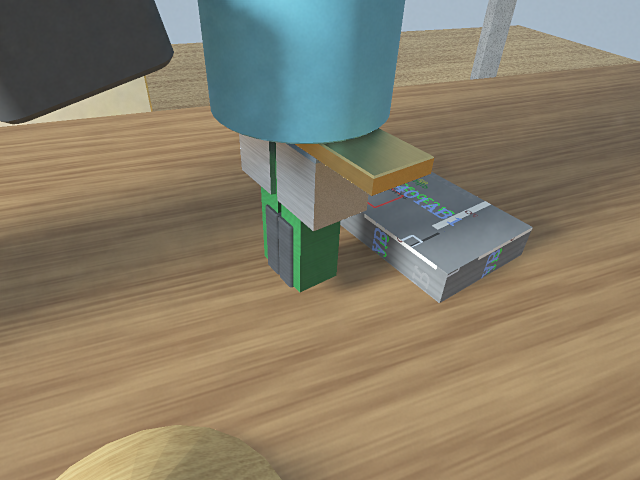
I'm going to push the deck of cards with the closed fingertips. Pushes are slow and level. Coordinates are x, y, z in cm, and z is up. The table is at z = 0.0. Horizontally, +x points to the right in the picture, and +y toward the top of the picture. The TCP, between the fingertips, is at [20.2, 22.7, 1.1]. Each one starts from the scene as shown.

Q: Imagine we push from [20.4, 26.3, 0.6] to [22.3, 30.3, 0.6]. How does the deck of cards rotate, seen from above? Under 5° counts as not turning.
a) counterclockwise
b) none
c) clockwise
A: c

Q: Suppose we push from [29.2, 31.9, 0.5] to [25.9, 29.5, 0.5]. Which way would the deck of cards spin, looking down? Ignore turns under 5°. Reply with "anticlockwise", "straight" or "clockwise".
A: anticlockwise

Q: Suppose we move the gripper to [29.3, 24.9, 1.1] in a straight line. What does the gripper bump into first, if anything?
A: The deck of cards

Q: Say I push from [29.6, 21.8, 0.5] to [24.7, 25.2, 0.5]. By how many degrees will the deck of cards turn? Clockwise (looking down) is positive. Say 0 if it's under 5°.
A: 23

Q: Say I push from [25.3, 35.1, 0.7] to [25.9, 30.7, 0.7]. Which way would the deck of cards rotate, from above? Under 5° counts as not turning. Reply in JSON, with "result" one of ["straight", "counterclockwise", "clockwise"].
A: {"result": "straight"}

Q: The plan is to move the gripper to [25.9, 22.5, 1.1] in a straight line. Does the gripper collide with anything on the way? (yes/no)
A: yes
